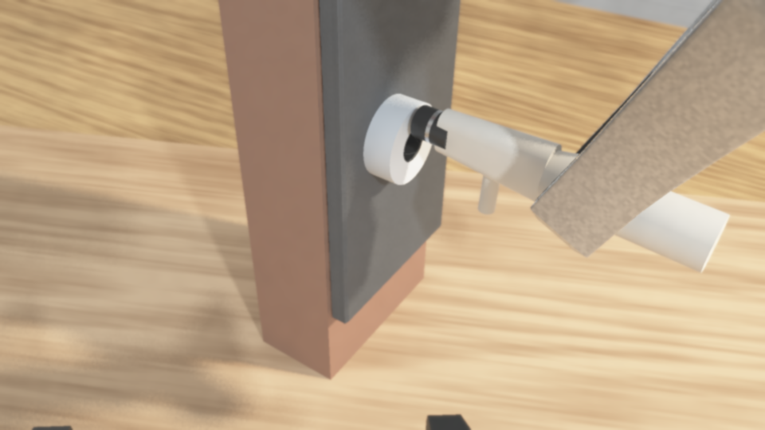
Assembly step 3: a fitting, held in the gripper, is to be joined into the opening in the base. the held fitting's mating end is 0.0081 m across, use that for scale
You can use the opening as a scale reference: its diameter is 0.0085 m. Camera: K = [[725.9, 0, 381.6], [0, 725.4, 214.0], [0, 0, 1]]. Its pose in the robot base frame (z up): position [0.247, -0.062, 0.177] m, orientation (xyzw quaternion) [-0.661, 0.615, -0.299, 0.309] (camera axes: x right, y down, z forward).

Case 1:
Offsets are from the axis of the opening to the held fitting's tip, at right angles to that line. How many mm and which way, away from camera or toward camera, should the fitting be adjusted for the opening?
4.5 mm away from the camera.
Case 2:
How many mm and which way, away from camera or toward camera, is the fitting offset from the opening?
4.5 mm toward the camera.
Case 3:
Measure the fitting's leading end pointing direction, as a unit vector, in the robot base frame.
[0.53, 0.85, 0.03]
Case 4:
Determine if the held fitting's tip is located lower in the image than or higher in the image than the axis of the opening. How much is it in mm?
higher, 5.9 mm
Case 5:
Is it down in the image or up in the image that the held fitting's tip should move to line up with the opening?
down
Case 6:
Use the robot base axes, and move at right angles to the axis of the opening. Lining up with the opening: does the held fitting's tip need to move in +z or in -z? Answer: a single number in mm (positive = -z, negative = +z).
7.4
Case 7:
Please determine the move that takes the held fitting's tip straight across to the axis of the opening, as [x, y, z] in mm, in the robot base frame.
[0.1, -0.1, -7.4]
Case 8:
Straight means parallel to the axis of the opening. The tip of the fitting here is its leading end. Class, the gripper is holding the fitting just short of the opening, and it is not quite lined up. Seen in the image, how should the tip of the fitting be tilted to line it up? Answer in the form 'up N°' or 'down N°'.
down 3°
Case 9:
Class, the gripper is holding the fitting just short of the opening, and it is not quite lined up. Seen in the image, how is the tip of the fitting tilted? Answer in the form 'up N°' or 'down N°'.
up 3°
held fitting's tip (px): (419, 120)
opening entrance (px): (413, 144)
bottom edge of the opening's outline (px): (407, 160)
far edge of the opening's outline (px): (420, 146)
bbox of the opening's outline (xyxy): [404, 127, 422, 160]
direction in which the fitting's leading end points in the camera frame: [-0.81, -0.40, 0.43]
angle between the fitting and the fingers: 66°
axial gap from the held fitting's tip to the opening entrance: 1.3 mm
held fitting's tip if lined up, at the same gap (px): (418, 146)
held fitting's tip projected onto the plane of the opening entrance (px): (414, 118)
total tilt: 3°
